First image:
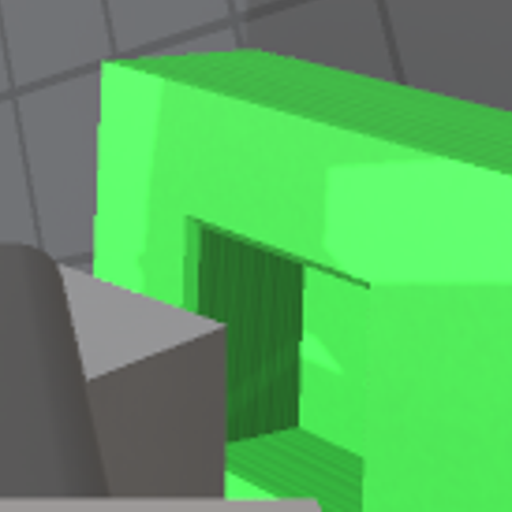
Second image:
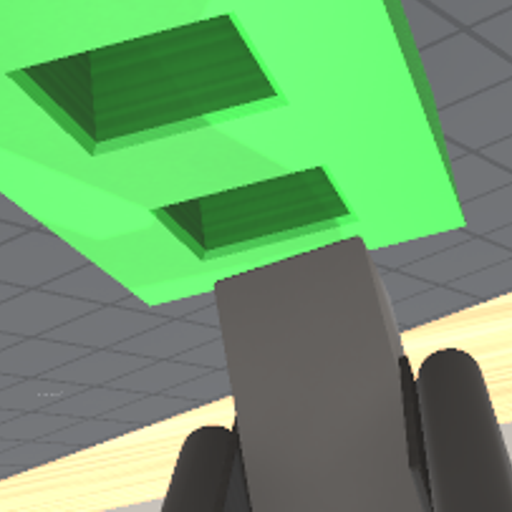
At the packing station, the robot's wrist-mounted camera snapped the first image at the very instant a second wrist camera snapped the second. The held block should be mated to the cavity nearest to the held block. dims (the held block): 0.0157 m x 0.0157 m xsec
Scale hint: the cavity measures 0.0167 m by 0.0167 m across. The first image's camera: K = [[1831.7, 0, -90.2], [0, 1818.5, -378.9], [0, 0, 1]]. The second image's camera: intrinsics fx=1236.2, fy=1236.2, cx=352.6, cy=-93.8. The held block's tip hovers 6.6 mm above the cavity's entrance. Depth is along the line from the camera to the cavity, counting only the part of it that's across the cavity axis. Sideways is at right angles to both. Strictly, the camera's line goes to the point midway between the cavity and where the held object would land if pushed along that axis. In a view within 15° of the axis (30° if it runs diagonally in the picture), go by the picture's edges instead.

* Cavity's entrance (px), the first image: (268, 376)
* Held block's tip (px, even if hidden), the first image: (144, 401)
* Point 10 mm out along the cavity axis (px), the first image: (161, 399)
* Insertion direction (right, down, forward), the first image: [0.83, 0.07, 0.55]
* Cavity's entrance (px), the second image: (260, 216)
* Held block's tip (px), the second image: (304, 286)
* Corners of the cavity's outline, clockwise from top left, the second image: (158, 210), (319, 168), (352, 220), (206, 257)
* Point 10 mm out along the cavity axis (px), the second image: (274, 310)
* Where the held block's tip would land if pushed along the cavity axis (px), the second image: (294, 226)
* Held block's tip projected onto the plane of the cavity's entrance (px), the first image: (213, 386)
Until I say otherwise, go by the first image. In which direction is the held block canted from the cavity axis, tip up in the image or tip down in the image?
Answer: Up
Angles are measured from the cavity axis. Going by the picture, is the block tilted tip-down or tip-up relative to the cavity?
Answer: tip-up
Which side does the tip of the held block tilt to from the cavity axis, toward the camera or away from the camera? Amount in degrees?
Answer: Away, 5.1°
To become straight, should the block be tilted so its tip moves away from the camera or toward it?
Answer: It should be tilted so its tip moves toward the camera.
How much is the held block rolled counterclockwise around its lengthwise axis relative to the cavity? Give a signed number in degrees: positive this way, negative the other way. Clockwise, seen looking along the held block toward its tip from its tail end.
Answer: -0.9
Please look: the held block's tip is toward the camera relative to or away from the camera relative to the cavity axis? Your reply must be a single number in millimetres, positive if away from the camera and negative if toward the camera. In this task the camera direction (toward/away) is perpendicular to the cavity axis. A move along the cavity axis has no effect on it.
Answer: 6
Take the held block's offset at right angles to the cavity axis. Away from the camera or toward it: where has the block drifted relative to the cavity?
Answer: Away from it
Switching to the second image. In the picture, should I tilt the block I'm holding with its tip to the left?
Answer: No
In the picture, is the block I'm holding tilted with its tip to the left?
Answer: Yes
